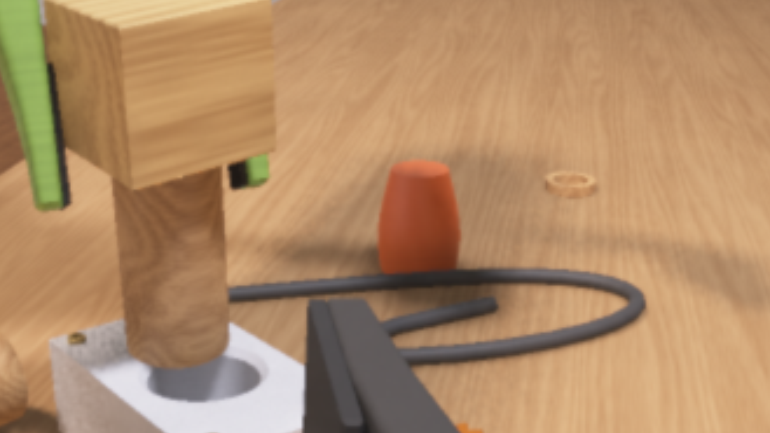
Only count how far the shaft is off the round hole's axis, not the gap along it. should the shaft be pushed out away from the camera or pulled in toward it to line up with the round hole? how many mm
pulled in toward the camera, 15.5 mm
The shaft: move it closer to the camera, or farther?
Closer
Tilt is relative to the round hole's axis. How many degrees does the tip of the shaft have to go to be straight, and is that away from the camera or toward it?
5.8°, toward the camera
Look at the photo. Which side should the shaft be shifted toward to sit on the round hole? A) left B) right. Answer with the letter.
B
